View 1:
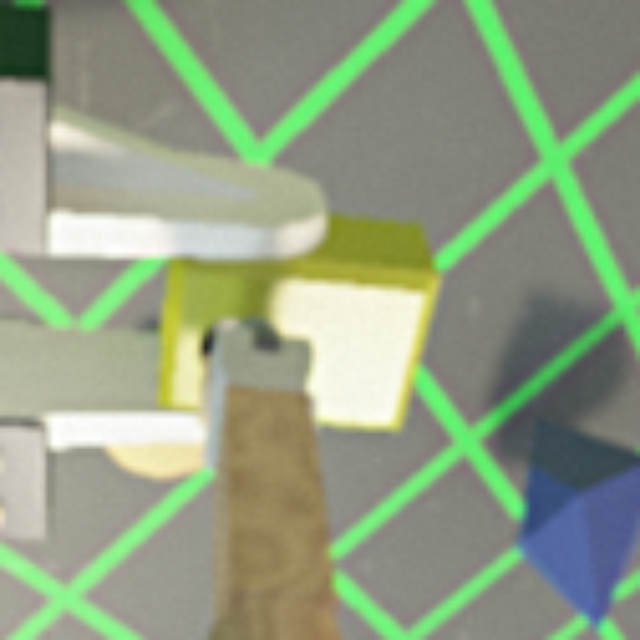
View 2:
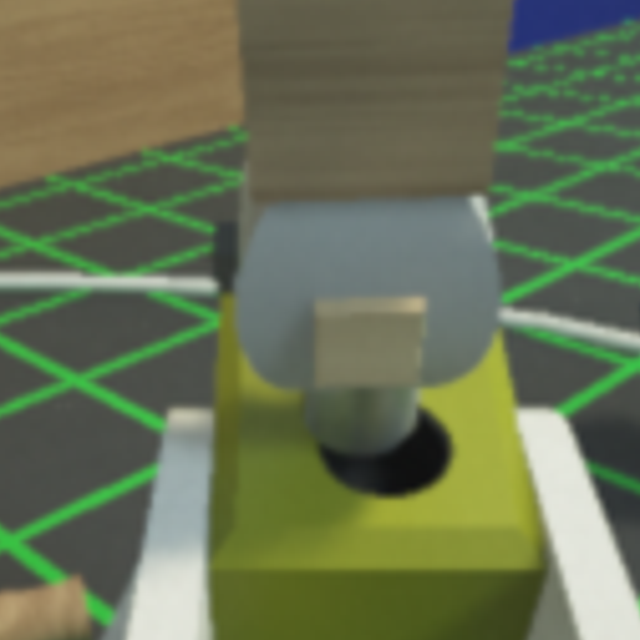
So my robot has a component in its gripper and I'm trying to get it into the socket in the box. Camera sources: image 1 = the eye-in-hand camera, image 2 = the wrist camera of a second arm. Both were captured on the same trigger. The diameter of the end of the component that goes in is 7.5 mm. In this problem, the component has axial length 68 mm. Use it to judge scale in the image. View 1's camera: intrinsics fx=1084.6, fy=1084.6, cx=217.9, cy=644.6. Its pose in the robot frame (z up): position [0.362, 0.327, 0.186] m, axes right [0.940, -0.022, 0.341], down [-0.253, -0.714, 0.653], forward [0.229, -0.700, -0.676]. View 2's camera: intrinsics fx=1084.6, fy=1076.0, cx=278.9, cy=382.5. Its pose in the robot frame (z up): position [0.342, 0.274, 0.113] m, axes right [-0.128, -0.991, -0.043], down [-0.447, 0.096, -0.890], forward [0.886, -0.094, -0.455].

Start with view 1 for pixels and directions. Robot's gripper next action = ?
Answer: Tilt the component's tail end 2° away from the camera, pivoting on its tip. Move the component 2.4 mm left and 1.2 mm away from the camera. Then slide it straight in.

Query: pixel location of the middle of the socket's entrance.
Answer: [233, 353]

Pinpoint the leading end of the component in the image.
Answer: [252, 343]

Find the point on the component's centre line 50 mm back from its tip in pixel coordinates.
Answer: [272, 617]

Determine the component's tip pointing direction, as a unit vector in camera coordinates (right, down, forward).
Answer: [-0.01, -0.67, 0.74]

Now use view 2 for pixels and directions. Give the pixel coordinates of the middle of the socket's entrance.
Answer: [385, 445]

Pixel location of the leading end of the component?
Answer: [359, 418]

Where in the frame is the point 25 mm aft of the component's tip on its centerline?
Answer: [366, 88]

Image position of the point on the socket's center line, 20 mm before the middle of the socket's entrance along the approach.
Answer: [412, 195]

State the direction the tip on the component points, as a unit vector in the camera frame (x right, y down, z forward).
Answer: [0.04, 0.69, 0.73]

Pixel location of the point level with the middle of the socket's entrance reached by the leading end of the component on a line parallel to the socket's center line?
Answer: [359, 421]

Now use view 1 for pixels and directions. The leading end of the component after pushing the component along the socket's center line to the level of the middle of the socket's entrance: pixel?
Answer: [252, 342]
